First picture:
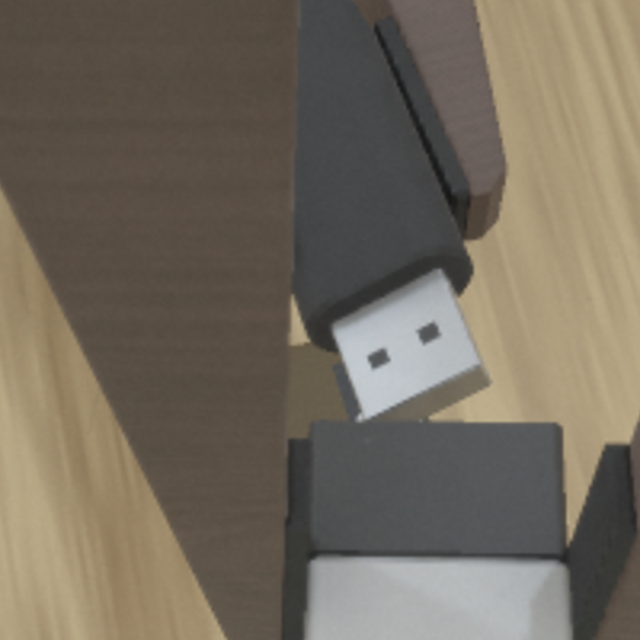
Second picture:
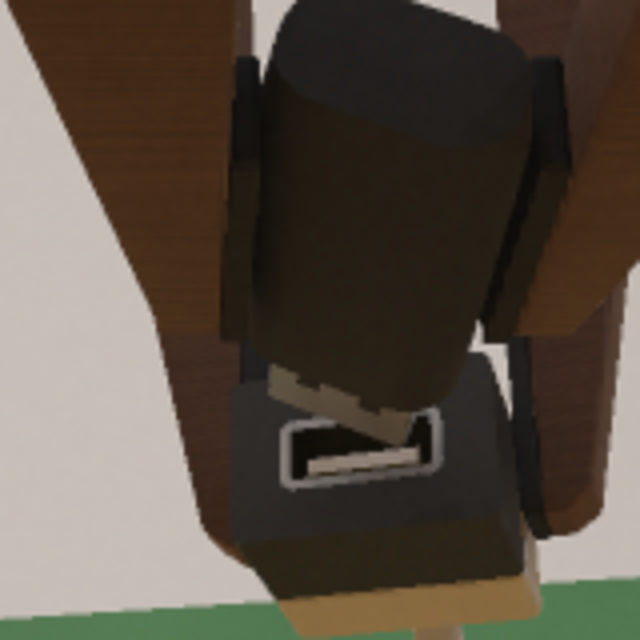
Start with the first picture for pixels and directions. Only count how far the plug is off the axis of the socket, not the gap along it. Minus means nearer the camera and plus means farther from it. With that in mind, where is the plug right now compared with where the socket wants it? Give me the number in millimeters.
-2 mm
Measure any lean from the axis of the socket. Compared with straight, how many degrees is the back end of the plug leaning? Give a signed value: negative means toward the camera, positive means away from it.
+2°
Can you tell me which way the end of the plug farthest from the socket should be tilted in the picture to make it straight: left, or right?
Right
